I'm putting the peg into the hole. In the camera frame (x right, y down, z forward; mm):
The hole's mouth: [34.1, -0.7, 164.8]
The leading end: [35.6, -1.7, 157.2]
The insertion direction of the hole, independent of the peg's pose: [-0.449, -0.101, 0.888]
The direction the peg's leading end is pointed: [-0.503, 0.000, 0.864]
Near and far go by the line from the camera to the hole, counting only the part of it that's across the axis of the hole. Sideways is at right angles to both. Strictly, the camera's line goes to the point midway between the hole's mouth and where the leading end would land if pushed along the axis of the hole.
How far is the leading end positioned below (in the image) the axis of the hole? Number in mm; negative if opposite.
-1.6

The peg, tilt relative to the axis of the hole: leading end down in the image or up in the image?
Down

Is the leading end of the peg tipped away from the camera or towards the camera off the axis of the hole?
Towards

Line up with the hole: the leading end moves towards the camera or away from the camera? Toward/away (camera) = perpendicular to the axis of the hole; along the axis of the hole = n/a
Away
